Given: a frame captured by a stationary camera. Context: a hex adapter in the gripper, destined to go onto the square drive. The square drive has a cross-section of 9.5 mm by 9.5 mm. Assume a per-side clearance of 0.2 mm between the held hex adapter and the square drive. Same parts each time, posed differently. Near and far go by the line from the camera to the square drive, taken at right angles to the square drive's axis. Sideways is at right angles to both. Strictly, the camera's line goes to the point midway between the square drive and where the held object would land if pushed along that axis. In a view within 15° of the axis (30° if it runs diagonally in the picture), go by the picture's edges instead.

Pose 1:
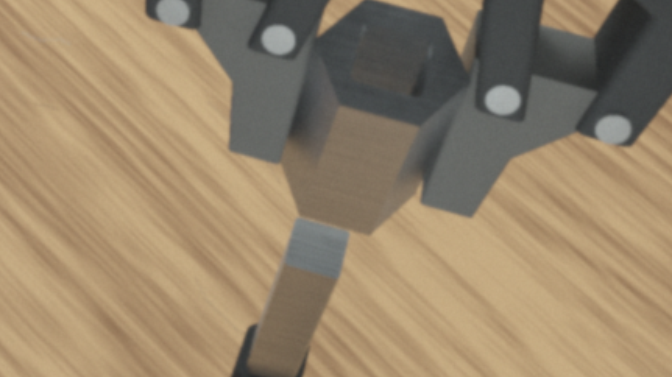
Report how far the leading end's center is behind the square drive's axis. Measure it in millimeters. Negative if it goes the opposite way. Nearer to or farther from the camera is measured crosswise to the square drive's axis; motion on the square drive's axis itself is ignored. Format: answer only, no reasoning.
0.0

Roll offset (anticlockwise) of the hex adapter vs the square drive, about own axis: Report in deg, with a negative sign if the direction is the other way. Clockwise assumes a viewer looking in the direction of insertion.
0
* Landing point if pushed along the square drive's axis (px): x=317, y=247
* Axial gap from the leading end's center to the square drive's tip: 24.4 mm

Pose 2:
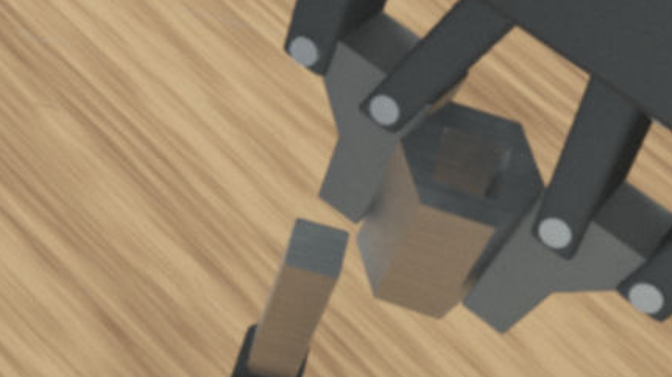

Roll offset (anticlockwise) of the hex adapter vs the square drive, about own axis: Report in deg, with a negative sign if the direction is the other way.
-3
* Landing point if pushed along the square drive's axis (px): x=408, y=280
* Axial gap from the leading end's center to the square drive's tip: 7.4 mm

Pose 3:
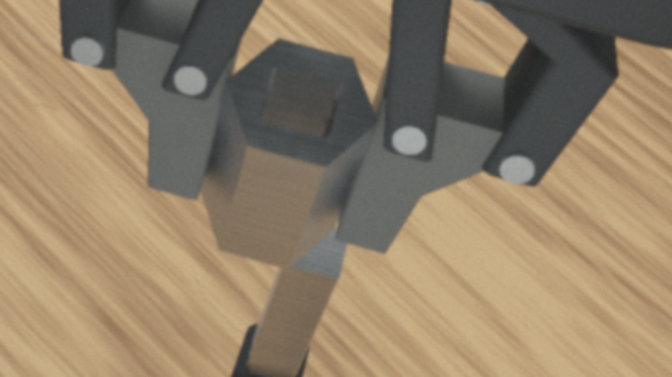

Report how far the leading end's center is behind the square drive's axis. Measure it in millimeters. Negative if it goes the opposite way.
-6.8

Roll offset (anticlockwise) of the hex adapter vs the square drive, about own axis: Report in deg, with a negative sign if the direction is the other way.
0
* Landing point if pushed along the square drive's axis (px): x=250, y=261
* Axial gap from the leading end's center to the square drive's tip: 17.9 mm

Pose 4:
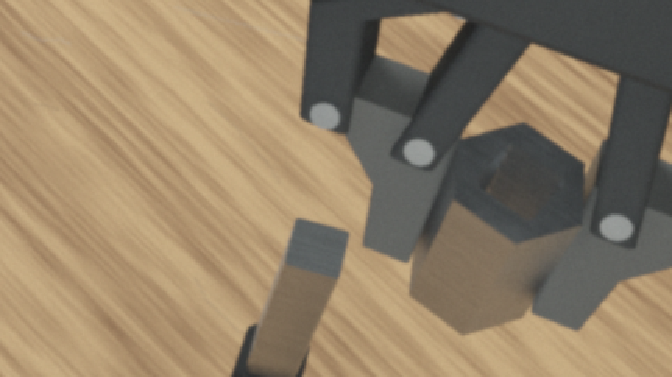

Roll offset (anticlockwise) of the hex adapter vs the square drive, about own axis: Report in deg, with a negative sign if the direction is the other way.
-26
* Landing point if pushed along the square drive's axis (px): x=464, y=284
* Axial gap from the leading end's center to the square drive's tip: 2.1 mm

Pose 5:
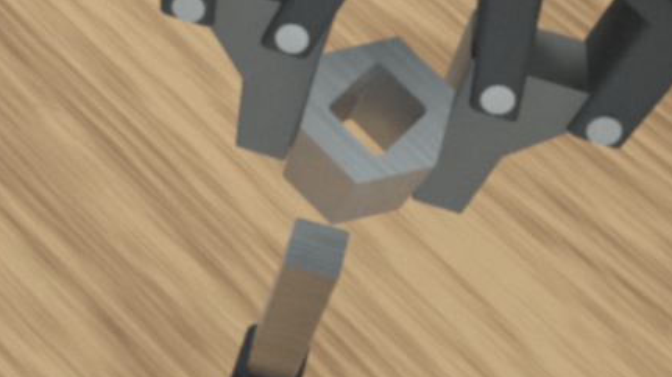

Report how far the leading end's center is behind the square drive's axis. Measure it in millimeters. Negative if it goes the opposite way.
4.4

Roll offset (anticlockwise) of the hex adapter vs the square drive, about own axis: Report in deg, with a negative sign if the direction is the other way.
-31
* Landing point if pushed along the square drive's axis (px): x=323, y=226
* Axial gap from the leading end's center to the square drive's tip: 22.0 mm

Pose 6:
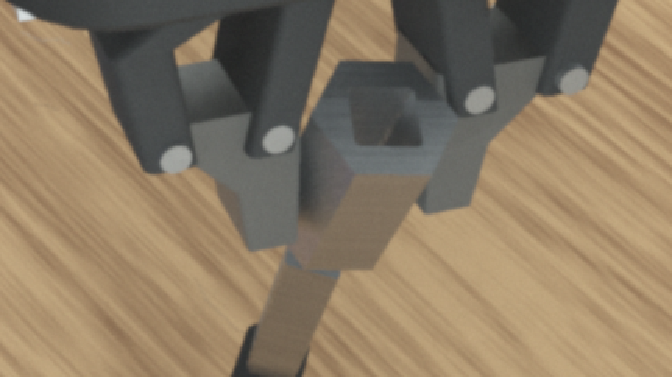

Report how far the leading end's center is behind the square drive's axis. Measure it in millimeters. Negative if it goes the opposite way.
-1.3

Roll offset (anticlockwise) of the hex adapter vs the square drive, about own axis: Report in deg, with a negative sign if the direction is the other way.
19
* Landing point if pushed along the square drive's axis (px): x=316, y=254
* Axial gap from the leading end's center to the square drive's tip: 13.2 mm

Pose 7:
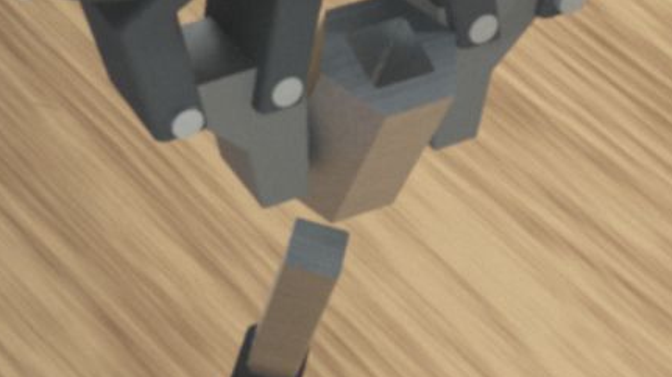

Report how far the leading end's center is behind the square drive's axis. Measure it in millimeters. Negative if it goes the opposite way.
3.6
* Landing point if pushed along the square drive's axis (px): x=312, y=225
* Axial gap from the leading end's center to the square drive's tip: 20.3 mm

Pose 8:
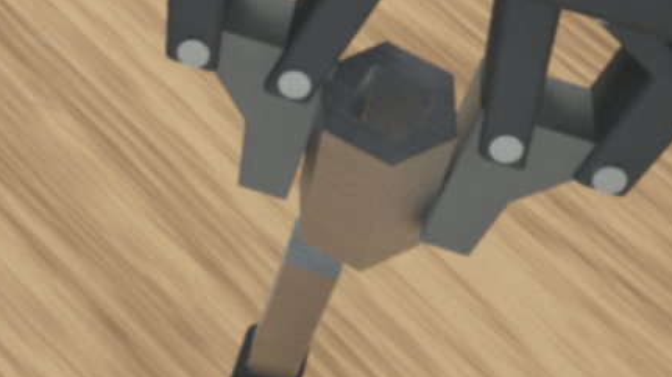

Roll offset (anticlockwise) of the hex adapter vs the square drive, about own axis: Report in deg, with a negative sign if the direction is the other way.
-18
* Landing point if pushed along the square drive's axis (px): x=340, y=253
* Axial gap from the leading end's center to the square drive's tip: 14.3 mm
